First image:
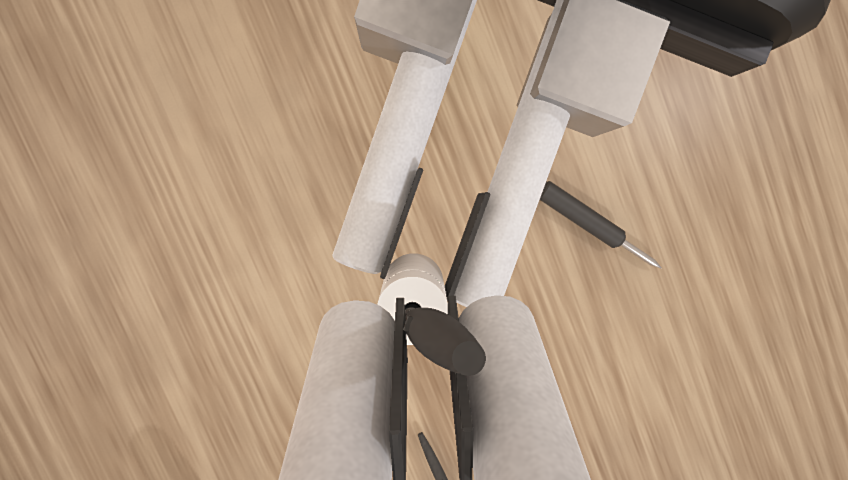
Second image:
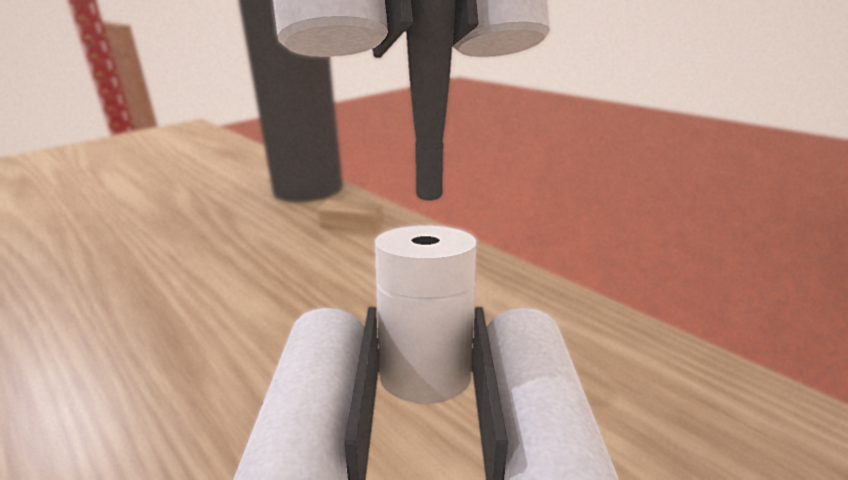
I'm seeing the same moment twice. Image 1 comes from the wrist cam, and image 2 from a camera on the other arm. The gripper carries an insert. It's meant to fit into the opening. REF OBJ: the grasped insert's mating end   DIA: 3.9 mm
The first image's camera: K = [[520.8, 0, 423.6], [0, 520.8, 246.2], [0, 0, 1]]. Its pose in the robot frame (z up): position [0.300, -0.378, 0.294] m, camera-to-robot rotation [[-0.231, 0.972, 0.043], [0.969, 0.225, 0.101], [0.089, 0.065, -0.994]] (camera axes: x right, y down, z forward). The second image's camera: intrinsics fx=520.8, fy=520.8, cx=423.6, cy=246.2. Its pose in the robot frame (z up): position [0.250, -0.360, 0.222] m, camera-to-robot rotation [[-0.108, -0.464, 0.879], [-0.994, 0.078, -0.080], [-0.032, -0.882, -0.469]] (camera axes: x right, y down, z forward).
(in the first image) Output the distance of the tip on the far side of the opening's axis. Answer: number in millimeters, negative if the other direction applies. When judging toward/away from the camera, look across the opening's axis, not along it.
-1.2

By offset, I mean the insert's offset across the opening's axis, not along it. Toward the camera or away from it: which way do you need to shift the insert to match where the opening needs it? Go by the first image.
Away

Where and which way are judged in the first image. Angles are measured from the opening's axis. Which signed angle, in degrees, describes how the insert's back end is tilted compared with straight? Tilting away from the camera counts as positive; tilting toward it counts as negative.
-16°

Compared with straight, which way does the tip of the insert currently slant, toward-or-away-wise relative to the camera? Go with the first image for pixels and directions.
Away from the camera

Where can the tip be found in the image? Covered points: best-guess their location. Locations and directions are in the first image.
x=411, y=317

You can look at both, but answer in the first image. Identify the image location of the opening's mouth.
x=412, y=311

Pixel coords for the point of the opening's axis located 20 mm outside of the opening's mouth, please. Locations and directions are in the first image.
x=410, y=348

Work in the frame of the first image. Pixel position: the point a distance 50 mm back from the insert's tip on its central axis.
x=452, y=346

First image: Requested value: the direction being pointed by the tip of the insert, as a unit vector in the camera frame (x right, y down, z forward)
[-0.11, 0.08, 0.99]

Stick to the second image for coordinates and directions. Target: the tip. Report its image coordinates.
x=429, y=194

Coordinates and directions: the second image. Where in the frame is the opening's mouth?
x=425, y=240

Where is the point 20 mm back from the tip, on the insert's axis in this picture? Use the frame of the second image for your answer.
x=429, y=49

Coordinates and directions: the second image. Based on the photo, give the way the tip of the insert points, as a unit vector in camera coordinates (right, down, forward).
[0.00, 0.81, 0.59]

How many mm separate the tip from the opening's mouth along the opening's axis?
7.3 mm

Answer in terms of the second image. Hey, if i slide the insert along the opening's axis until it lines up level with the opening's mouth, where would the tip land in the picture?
x=429, y=242

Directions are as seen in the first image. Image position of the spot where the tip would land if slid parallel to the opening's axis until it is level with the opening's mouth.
x=411, y=305

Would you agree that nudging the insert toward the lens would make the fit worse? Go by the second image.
Yes

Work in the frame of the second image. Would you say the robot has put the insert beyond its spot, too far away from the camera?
No
